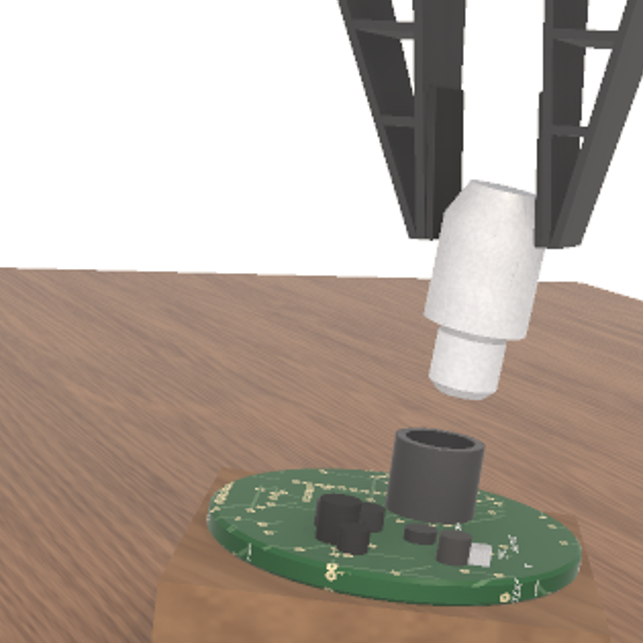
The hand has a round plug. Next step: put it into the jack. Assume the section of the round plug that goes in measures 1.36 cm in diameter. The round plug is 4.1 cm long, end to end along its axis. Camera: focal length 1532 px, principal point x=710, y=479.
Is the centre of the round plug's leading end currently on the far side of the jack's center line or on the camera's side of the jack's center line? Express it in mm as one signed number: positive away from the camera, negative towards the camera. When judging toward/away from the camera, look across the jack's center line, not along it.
-2
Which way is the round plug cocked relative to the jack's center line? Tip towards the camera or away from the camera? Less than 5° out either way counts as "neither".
neither
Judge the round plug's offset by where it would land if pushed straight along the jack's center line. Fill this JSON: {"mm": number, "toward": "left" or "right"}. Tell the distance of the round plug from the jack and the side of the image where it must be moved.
{"mm": 3, "toward": "left"}
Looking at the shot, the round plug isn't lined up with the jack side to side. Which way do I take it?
Left
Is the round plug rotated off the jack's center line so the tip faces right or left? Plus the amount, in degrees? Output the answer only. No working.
left, 3°
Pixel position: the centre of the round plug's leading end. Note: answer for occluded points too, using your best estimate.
x=460, y=392
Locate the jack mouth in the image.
x=440, y=439
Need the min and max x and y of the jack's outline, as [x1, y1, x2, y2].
[405, 430, 475, 449]
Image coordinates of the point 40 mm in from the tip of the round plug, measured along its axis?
x=502, y=194
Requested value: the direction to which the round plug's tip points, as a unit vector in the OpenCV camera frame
[-0.24, 0.94, 0.24]
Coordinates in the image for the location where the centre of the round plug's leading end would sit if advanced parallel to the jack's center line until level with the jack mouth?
x=452, y=443
